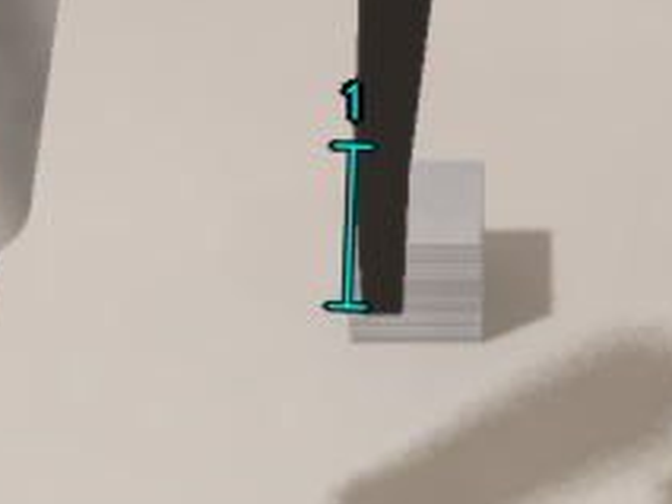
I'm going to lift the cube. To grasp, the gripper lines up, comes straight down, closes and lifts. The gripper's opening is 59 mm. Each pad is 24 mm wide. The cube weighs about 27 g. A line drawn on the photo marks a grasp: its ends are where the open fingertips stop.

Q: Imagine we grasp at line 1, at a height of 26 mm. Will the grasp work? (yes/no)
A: yes
